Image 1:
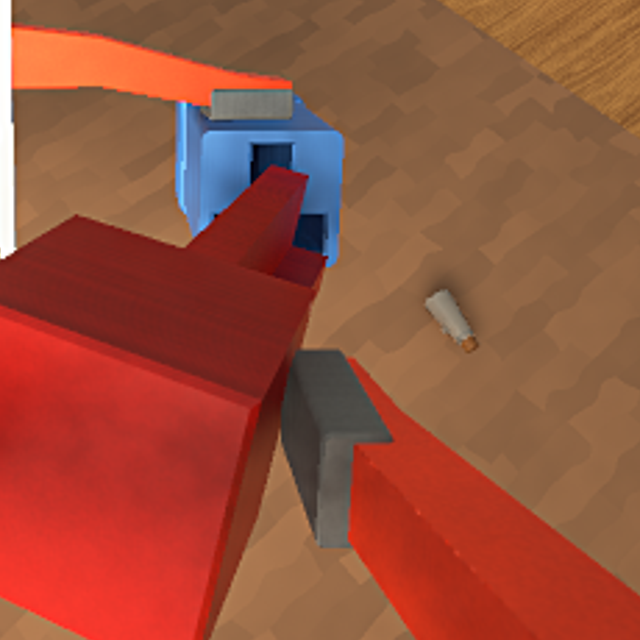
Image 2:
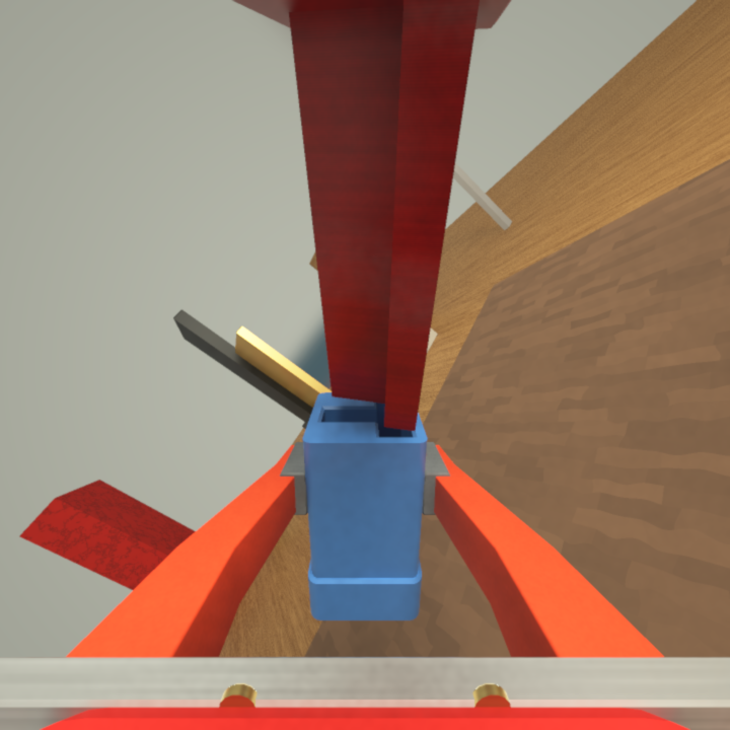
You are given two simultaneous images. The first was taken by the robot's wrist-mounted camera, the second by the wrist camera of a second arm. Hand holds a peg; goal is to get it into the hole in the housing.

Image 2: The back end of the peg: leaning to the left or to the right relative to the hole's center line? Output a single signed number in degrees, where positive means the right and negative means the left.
0
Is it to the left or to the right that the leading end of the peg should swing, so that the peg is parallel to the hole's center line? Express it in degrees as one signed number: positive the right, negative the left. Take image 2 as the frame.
0
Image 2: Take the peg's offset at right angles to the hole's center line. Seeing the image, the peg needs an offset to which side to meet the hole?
The left
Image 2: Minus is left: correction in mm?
-4 mm
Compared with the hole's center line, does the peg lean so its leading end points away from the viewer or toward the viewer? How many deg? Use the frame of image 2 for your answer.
away, 22°
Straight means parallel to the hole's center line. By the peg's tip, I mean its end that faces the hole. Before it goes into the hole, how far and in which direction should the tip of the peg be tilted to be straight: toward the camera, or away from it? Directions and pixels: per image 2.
22° toward the camera
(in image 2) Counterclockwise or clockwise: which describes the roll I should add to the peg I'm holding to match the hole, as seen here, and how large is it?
Counterclockwise, 11°.
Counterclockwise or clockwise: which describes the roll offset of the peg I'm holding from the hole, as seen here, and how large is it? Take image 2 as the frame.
Clockwise, 11°.
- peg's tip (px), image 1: x=277, y=222
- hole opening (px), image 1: x=270, y=200
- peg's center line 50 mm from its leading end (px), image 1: x=229, y=284
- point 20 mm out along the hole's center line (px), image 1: x=284, y=221
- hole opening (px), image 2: x=365, y=413
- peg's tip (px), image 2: x=375, y=392
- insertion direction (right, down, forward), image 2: [0.00, 0.95, 0.31]
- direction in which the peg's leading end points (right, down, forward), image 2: [0.01, 0.76, 0.65]
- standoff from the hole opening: 8 mm
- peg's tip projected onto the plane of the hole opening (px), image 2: x=375, y=412
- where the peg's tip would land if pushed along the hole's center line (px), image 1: x=272, y=213
